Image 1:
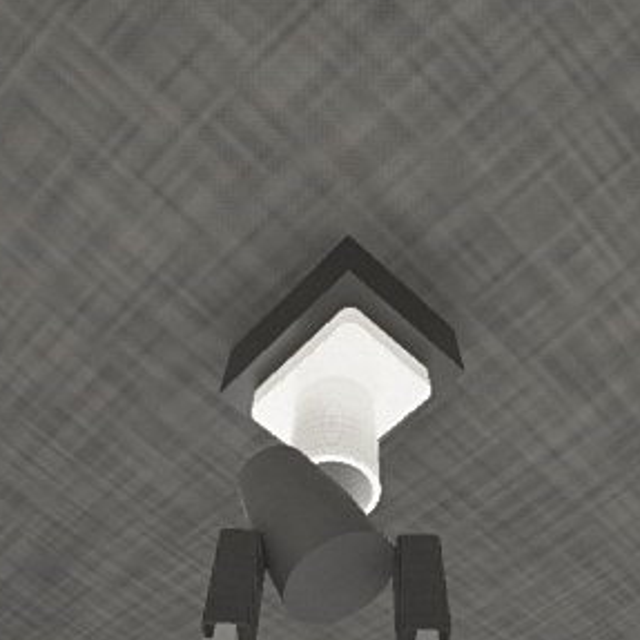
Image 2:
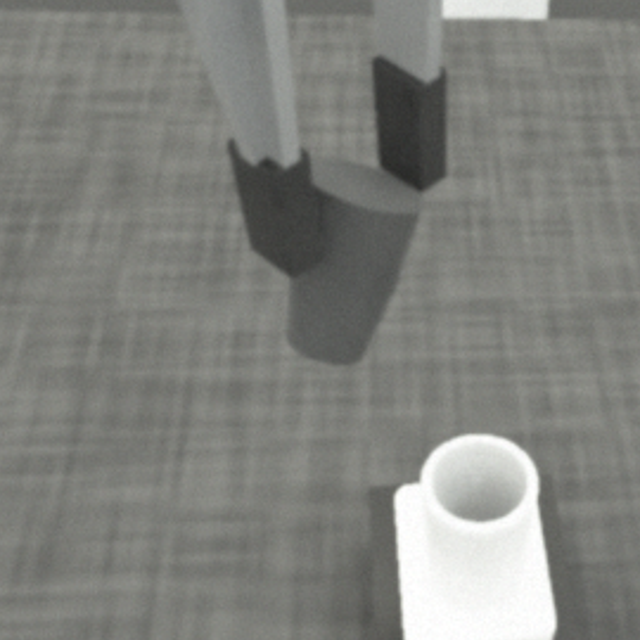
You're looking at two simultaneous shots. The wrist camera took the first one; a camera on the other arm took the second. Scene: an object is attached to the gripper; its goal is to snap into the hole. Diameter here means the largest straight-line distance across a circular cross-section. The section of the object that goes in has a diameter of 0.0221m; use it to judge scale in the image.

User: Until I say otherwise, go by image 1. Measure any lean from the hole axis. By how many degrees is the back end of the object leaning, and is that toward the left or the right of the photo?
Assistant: 26°, toward the right.
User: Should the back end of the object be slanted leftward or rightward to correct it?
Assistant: It should be slanted leftward.
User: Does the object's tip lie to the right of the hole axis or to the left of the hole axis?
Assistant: left
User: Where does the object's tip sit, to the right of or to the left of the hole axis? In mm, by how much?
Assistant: left, 14.8 mm
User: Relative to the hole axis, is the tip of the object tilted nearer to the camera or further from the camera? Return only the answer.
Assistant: further
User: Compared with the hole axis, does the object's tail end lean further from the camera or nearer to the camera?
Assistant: nearer
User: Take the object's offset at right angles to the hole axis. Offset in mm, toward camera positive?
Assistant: 31.7 mm
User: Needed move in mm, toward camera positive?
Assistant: -31.7 mm
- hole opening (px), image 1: (332, 492)
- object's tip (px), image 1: (273, 476)
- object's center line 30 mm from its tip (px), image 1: (331, 564)
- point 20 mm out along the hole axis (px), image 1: (330, 542)
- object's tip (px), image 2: (325, 343)
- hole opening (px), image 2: (479, 481)
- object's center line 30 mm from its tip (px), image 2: (359, 207)
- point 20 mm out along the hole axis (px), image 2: (482, 429)
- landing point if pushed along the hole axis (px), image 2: (340, 436)
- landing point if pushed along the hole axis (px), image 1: (284, 395)
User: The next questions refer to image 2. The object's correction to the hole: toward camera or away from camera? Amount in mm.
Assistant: Toward camera, 14.9 mm.
